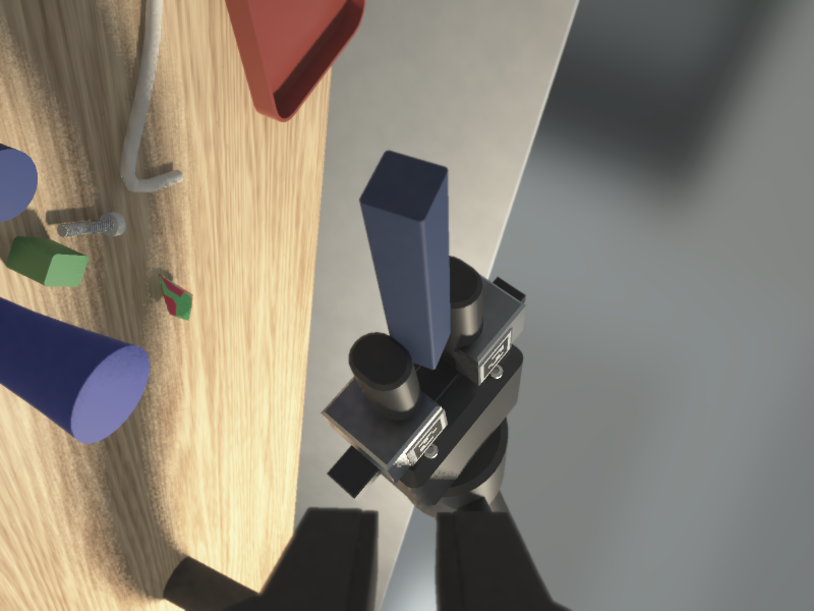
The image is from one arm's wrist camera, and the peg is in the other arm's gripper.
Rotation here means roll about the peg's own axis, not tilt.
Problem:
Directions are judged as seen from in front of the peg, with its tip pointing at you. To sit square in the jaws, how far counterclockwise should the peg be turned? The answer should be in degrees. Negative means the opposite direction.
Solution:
-18
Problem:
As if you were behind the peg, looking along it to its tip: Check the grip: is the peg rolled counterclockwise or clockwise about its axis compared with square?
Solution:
clockwise
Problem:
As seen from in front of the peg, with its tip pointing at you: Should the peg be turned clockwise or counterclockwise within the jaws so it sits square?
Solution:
clockwise
